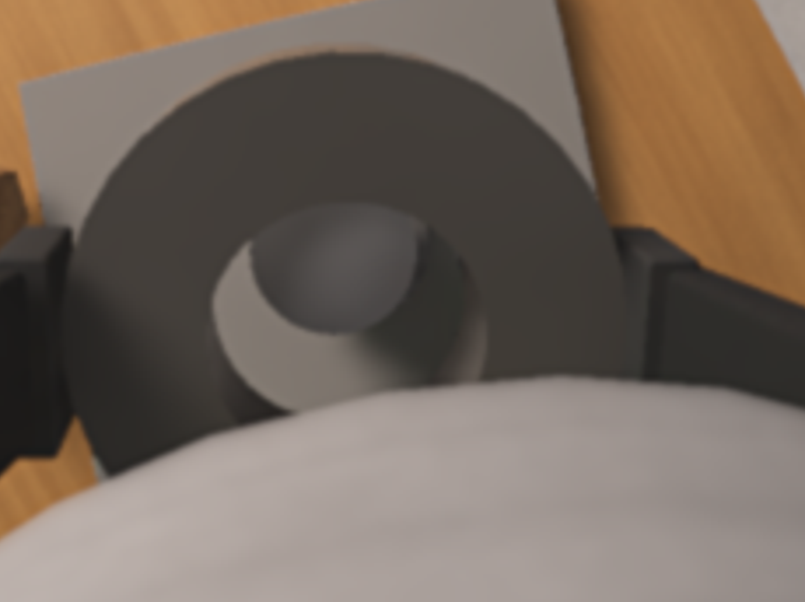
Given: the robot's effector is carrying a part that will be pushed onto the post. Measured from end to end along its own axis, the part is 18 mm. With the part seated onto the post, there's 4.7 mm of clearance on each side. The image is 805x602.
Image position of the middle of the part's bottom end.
(339, 301)
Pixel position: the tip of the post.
(331, 250)
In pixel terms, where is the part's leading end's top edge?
(342, 43)
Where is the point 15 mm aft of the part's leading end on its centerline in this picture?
(345, 333)
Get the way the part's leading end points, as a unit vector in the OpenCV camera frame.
[0.00, -0.26, 0.97]
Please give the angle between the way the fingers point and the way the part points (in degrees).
0°
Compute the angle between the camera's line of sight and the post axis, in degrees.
8°
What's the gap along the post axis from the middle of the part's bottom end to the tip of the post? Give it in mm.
Hard to tell from nearly end-on: probably 5 to 23 mm. A side view would help.
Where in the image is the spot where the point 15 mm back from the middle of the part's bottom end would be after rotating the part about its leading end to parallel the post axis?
(322, 308)
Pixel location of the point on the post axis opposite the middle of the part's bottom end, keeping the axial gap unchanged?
(322, 252)
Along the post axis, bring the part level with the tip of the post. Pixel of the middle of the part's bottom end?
(348, 297)
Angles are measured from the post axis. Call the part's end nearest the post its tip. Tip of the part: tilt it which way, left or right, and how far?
10° to the right
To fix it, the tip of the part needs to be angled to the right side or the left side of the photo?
It needs to be angled to the right side.
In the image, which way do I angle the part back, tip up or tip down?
Tip down
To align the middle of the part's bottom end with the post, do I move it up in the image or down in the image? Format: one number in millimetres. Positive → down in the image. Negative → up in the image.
-6.2
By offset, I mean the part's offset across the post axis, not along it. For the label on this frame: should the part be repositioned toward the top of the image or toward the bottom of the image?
Top
